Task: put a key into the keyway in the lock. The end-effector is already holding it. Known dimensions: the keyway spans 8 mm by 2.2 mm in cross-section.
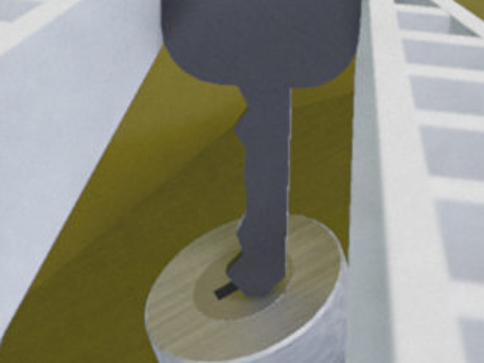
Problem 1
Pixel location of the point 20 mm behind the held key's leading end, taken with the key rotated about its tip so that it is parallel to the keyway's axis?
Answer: [209, 161]
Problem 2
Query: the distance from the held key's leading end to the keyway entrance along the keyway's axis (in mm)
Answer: 0.6
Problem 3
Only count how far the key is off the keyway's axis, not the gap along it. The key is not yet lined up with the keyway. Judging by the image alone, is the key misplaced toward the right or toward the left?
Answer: Toward the right
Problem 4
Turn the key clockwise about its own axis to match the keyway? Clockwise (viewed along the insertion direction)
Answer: No
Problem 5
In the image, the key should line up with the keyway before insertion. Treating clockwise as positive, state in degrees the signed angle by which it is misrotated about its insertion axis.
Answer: +29°
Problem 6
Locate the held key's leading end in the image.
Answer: [255, 292]
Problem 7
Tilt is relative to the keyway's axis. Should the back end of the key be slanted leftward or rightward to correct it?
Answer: It should be slanted leftward.
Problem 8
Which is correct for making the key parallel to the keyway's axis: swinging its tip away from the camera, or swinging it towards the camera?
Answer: Away
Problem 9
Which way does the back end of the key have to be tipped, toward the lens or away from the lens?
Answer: Toward the lens
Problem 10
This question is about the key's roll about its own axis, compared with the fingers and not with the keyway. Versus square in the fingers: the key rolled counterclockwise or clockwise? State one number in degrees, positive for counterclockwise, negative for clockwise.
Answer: 0
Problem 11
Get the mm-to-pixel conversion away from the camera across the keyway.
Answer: 5.0
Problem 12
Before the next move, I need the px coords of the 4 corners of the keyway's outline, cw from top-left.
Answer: [213, 291], [267, 261], [273, 269], [219, 301]
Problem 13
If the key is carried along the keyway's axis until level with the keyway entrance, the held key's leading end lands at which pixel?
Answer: [256, 295]
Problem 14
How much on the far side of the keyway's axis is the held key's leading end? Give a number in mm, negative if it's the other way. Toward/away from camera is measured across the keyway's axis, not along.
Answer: -3.7
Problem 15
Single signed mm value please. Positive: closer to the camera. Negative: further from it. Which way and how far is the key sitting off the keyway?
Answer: 3.7
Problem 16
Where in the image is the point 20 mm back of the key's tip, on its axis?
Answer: [258, 145]
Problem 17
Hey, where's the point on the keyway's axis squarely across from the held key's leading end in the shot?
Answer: [242, 277]
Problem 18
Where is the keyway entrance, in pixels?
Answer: [243, 280]
